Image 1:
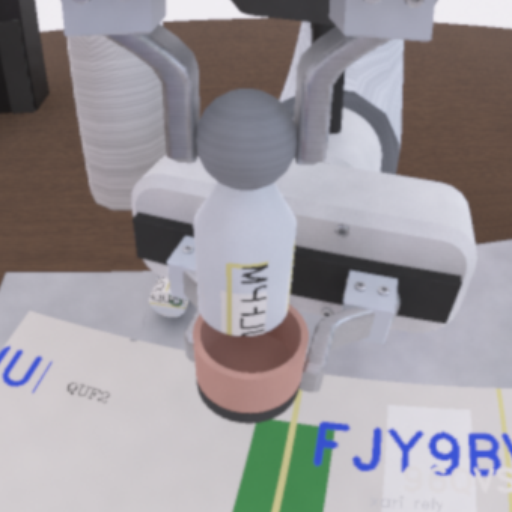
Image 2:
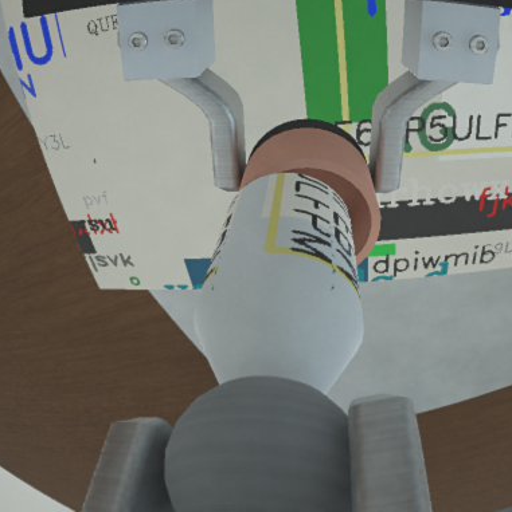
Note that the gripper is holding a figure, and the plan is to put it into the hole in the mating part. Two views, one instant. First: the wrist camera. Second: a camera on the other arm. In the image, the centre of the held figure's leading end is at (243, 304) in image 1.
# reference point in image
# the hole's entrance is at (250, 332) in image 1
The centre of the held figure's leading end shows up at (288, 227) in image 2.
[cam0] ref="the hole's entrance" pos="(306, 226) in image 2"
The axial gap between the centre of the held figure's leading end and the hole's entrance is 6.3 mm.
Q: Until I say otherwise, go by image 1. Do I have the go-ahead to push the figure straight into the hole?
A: No. Move the figure 2.3 mm to the right and 4.7 mm toward the viewer. Then guide it straight in.

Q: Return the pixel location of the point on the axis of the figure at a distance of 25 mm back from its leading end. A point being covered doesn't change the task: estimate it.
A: (245, 228)

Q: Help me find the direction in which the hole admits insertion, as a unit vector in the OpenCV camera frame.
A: [0.00, 0.87, 0.49]

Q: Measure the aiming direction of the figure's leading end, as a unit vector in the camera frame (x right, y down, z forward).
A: [0.01, 0.88, 0.47]

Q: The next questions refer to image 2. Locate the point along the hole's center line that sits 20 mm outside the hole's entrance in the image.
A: (305, 291)

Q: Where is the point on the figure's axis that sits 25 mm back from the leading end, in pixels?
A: (278, 322)

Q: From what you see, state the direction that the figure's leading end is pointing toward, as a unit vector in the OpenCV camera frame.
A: [0.03, -0.47, 0.88]

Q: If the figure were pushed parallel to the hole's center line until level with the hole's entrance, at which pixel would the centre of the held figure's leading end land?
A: (289, 210)

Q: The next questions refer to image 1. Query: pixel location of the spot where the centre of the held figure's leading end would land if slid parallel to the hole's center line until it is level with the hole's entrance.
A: (242, 319)

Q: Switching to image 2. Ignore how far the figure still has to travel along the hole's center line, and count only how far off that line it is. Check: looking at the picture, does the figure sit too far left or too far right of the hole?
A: Too far left
